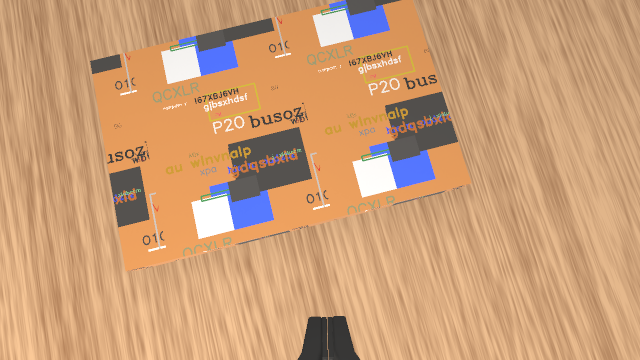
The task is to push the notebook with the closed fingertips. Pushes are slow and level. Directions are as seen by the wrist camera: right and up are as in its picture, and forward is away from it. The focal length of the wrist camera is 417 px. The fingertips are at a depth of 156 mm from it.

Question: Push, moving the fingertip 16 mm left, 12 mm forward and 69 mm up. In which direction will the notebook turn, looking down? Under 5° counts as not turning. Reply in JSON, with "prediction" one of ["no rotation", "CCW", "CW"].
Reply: {"prediction": "no rotation"}

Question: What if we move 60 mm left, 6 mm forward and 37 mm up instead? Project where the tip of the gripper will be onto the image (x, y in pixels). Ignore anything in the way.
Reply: [174, 231]
